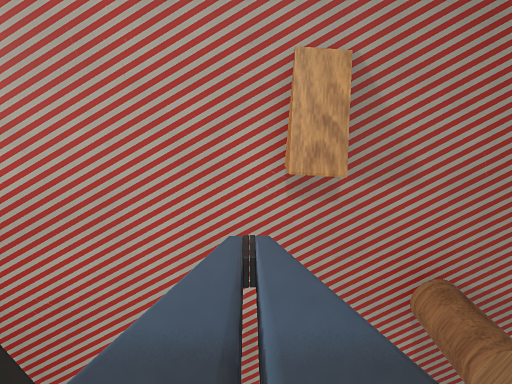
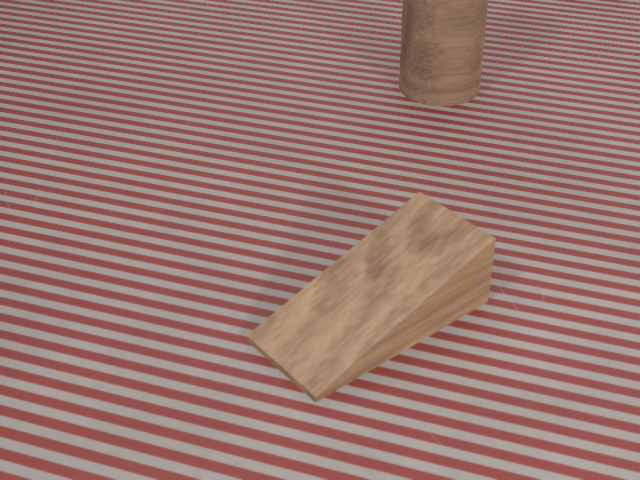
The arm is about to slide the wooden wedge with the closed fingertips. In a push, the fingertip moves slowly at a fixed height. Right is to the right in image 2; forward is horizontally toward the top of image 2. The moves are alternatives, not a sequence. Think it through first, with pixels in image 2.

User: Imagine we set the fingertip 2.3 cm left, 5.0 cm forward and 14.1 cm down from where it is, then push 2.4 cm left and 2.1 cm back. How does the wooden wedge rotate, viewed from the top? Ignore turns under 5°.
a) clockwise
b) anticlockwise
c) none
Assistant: Center of mass: (394, 287)
Path: (483, 243) to (434, 273)
The line of the push goes through the center of mass.
That leaves almost no lever to turn it.
Answer: c

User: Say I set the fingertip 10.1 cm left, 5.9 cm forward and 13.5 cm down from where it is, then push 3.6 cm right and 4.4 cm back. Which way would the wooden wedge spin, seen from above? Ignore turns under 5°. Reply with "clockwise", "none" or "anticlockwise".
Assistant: Center of mass: (394, 287)
Path: (305, 219) to (392, 282)
The line of the push goes through the center of mass.
That leaves almost no lever to turn it.
Answer: none

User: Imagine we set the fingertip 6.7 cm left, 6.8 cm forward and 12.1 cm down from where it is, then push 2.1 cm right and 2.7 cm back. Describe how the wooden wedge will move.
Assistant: Center of mass: (394, 287)
Path: (382, 182) to (437, 217)
Looking along the push, its line passes 3.2 cm left of the center of mass.
Pushing on the left turns it clockwise.
Answer: It slides, and turns clockwise by about 20° (seen from above).

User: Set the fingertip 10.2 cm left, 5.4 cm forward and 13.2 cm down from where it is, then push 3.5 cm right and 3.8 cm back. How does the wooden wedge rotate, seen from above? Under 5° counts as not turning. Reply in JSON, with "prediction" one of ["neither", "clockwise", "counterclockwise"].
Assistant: Center of mass: (394, 287)
Path: (302, 221) to (388, 274)
The line of the push goes through the center of mass.
That leaves almost no lever to turn it.
Answer: {"prediction": "neither"}

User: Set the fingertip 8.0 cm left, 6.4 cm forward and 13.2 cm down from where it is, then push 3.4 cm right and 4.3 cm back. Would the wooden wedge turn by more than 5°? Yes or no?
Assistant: Center of mass: (394, 287)
Path: (351, 209) to (438, 267)
Looking along the push, its line passes 1.9 cm left of the center of mass.
Pushing on the left turns it clockwise.
Answer: Yes
